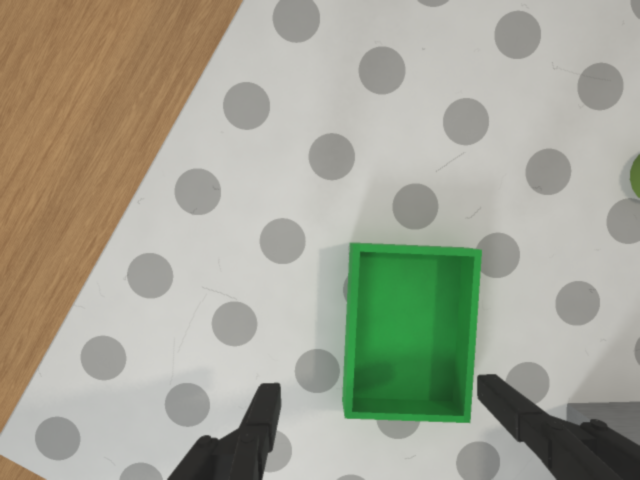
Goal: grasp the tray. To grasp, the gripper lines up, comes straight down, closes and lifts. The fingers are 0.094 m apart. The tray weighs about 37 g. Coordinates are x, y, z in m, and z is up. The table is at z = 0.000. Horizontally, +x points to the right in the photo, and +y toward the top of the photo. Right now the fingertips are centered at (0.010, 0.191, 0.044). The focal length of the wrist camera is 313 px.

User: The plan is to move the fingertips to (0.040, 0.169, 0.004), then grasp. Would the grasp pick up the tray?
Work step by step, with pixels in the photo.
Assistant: Open fingertips: (338, 394) and (491, 388)
Their height above the table: 0.004 m
Way in: clear.
The fingers overlap it by 0.014 m from their tips.
Width at the pads: 0.071 m
Once gripped, the pads press on it head-on.
Weight: about 37 g
Center of mass: (406, 327), 0.043 m horizontally from the middle of where it's gripped
The pads can hold that.
Answer: Yes

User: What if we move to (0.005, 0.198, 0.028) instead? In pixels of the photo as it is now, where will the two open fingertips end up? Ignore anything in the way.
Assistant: (274, 365) and (452, 358)

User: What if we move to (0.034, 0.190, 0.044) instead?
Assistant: (330, 396) and (525, 388)

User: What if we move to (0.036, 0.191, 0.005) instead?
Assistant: (331, 359) and (486, 353)
